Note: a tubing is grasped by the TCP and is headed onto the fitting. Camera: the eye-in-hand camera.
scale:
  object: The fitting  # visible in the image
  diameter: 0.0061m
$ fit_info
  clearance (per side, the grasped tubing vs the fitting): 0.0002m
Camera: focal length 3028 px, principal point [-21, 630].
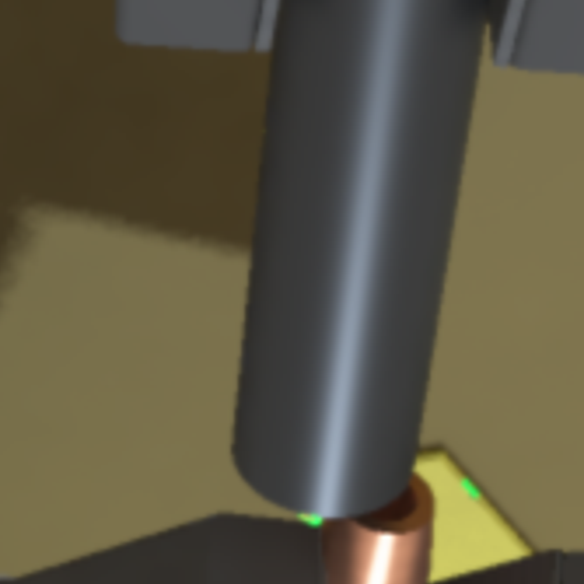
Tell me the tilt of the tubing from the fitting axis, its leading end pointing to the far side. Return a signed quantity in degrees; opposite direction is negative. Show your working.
If it were straight, the tubing would be seen about 43° from end-on
It's seen about 47° from end-on
Its rear end leans 47 - 43 = 4° to the far side, so its leading end points to the near side
=> -4
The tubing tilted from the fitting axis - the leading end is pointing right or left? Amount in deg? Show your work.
Leading end at [322, 457]
20 mm back along its center line: [366, 119]
If it were straight, that would be at [395, 146]
The difference has a component of 34.6 px left
At about 23.36 px/mm, that's 34.6 / 23.36 = 1.5 mm
Its rear end leans asin(1.5 / 20) = 4° that way, so its leading end points right
=> Right, 4 deg
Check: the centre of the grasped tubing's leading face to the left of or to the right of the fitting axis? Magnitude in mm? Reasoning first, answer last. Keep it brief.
Leading end at [322, 457], fitting at [386, 497]
Gap along the axis ≈ 2.0 mm
Pushed straight on, it lands at [316, 484]
Its miss has a component of 71.4 px left
Scale that way ≈ 20.77 px/mm
Offset = 71.4 / 20.77 = 3.4 mm
=> Left, 3.4 mm
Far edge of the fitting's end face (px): [394, 462]
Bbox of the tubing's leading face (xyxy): [231, 396, 414, 521]
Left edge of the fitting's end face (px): [338, 486]
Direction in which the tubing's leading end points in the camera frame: [-0.01, 0.69, 0.73]
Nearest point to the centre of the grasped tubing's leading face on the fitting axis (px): [393, 470]
